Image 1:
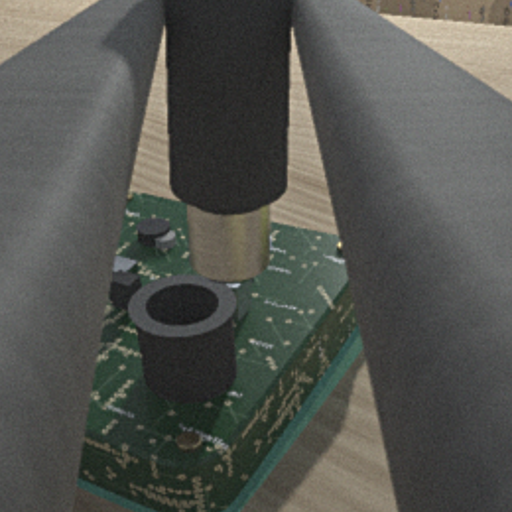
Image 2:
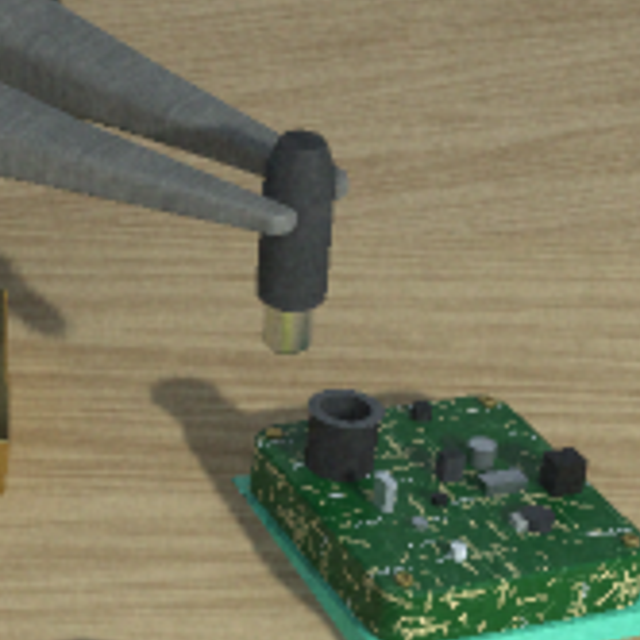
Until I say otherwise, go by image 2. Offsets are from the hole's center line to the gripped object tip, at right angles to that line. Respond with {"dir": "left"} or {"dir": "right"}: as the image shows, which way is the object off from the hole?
{"dir": "left"}
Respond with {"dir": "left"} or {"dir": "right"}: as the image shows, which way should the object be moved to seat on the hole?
{"dir": "right"}
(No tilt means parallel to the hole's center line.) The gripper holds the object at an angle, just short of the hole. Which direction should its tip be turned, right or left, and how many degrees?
Left, 2 degrees
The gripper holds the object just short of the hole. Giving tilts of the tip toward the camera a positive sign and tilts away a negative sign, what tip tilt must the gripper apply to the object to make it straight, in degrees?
+2°
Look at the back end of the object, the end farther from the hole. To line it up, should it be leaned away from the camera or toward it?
Away
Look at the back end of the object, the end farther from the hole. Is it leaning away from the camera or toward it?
Toward it
